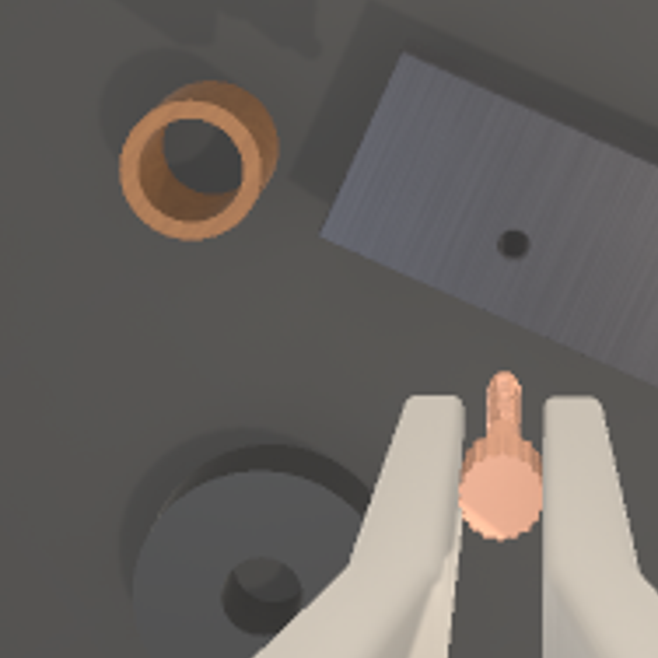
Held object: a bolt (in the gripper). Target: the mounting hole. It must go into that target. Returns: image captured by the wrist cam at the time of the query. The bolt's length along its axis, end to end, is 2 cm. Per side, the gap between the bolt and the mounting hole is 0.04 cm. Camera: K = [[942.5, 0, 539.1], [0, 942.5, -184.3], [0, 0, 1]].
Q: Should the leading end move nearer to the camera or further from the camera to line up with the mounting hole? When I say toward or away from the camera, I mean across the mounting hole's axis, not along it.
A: Further
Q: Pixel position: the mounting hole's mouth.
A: [513, 245]
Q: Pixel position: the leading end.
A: [504, 386]
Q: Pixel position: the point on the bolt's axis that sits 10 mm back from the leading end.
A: [502, 437]
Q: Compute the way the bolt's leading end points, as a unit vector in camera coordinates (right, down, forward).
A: [-0.02, -0.01, 1.00]
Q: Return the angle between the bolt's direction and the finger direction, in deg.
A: 1°
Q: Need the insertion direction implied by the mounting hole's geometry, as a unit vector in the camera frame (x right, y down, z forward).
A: [0.00, -0.04, 1.00]
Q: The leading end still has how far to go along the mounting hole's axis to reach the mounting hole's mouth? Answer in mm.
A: 41.0 mm
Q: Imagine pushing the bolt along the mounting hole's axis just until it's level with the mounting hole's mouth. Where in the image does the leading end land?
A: [513, 234]
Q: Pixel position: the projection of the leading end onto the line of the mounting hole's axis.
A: [504, 401]
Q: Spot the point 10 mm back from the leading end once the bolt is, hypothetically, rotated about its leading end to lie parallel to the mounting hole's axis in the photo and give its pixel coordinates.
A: [500, 440]
